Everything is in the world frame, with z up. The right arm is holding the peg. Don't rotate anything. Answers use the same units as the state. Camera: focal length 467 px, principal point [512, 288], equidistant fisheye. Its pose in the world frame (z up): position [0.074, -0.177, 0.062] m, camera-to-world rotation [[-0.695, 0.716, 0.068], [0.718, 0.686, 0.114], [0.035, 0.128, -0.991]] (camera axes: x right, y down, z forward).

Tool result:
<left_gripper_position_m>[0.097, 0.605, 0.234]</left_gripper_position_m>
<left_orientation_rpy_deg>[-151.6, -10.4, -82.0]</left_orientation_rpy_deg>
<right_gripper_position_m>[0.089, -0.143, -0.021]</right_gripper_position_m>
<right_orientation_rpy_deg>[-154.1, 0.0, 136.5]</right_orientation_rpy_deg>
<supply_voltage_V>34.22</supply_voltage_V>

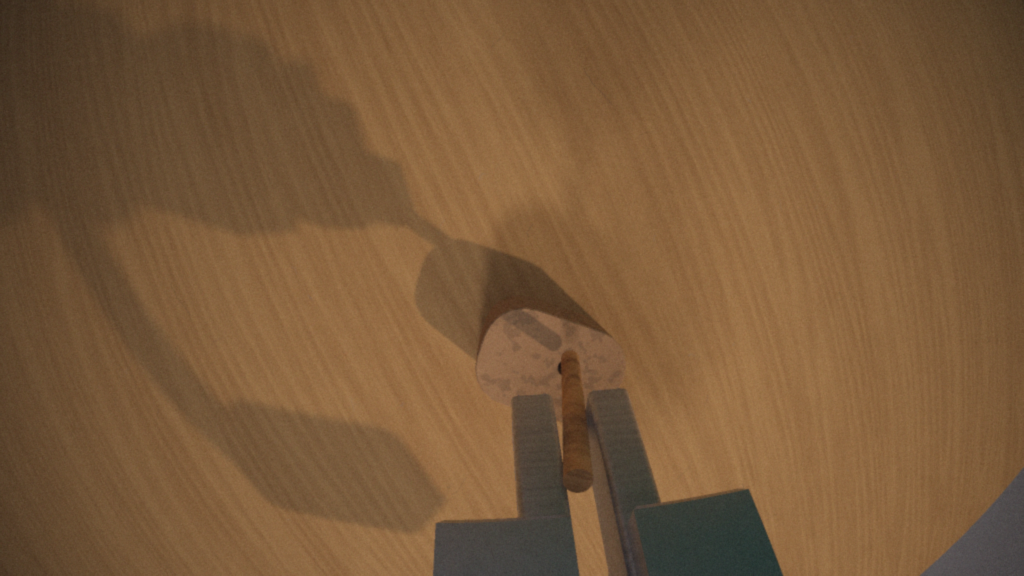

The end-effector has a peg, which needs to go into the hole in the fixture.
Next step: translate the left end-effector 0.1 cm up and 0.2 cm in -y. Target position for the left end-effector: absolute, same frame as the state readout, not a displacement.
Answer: [0.097, 0.603, 0.235]
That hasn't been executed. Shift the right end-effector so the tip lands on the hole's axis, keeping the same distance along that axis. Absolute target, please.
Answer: [0.092, -0.140, -0.021]
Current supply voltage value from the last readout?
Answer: 34.22 V
